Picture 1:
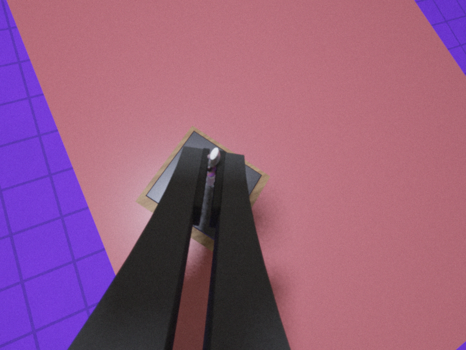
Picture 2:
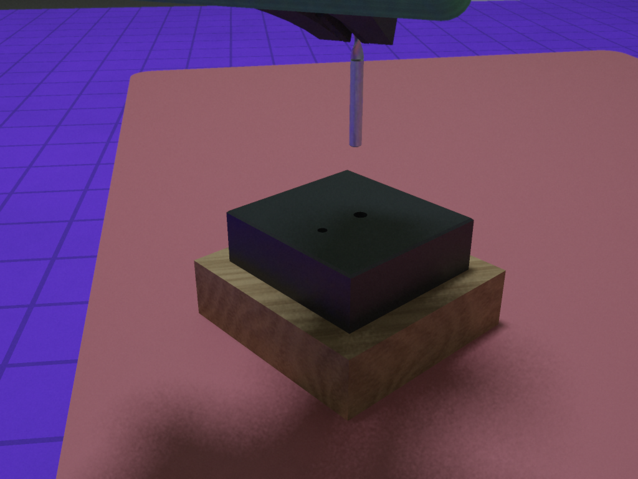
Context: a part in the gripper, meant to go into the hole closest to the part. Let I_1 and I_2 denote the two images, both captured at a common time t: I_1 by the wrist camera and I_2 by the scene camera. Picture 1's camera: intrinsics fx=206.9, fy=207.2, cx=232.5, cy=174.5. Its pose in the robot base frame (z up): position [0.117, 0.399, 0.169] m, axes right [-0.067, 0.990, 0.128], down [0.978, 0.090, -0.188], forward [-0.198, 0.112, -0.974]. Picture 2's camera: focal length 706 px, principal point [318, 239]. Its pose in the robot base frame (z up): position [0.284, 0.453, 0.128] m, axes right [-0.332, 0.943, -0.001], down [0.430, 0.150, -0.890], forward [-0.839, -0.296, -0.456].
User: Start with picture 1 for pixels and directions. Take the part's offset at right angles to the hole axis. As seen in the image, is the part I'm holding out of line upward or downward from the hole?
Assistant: downward

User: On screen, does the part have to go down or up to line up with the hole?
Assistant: Up

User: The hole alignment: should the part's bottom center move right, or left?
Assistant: Right
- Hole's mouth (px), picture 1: [211, 184]
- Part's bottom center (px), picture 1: [210, 182]
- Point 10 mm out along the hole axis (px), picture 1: [212, 181]
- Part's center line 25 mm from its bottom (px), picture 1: [211, 173]
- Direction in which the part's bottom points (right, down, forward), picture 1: [-0.13, 0.18, 0.98]
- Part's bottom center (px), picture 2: [355, 145]
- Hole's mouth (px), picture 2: [360, 214]
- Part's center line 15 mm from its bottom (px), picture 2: [356, 93]
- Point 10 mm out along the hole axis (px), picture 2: [361, 184]
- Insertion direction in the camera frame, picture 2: [0.00, 0.89, 0.46]
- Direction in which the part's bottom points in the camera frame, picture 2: [0.00, 0.89, 0.46]
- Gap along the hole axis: 22.8 mm
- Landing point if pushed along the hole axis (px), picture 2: [353, 217]
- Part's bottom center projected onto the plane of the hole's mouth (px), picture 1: [209, 188]
